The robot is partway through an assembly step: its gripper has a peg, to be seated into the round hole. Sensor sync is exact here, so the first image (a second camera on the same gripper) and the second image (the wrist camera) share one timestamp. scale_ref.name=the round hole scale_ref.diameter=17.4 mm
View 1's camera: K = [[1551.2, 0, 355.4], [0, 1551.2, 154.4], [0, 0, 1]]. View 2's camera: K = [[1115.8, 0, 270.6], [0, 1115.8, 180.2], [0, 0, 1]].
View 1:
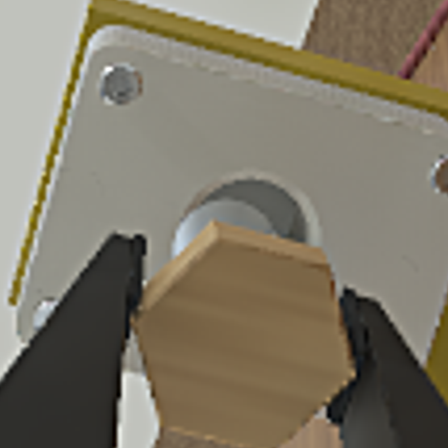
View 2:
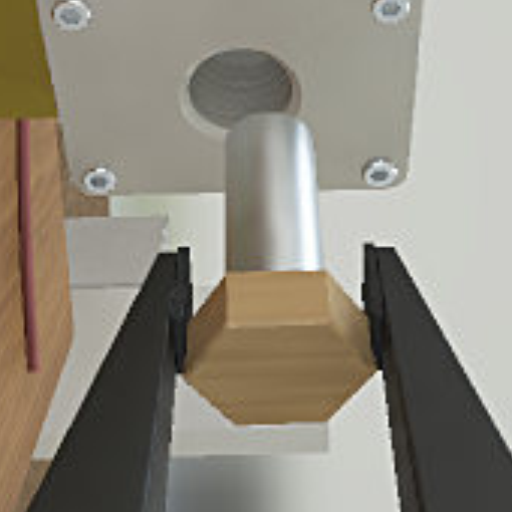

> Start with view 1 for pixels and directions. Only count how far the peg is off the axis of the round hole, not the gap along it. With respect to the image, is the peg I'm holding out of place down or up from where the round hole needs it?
up

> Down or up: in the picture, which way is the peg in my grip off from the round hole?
up

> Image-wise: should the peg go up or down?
Down

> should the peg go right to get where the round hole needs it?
yes

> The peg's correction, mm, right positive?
4 mm
